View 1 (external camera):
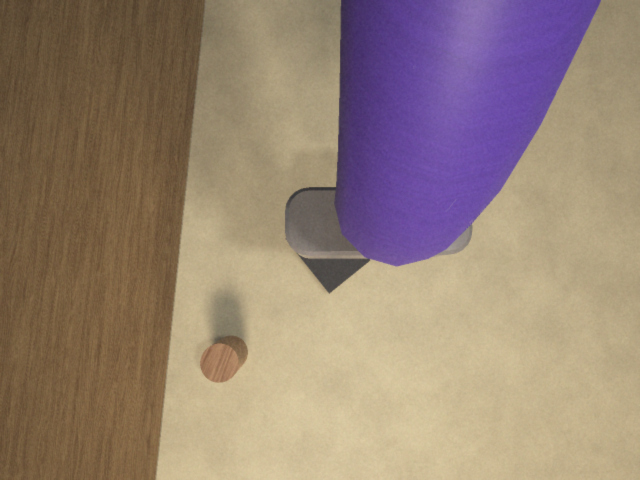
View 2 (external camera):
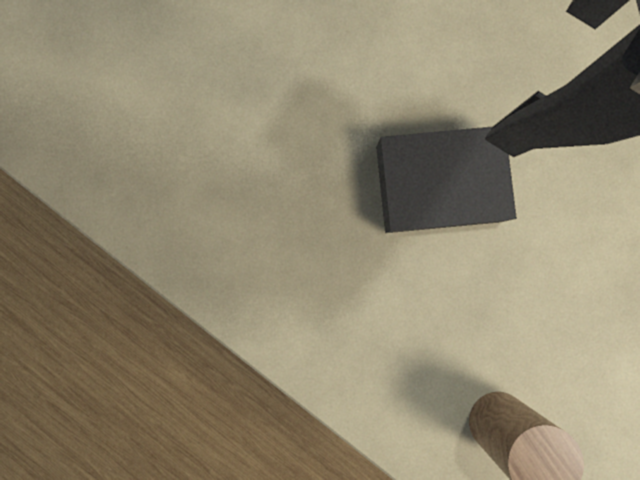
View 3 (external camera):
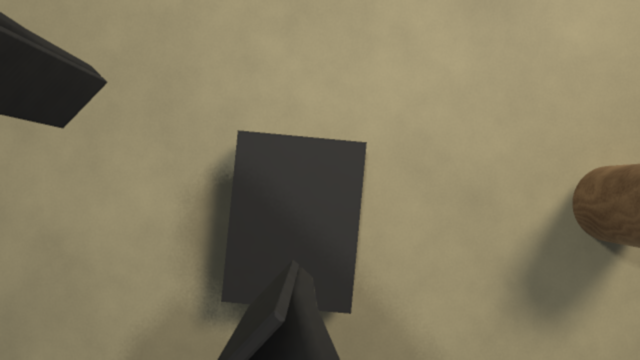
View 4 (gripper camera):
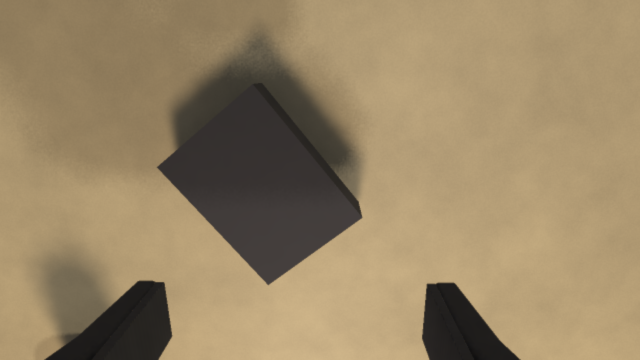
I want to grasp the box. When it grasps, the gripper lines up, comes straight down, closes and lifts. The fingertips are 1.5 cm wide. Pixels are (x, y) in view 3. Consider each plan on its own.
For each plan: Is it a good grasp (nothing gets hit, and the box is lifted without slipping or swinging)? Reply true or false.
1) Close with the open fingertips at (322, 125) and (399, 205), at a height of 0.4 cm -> false
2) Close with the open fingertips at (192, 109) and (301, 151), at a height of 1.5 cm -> false
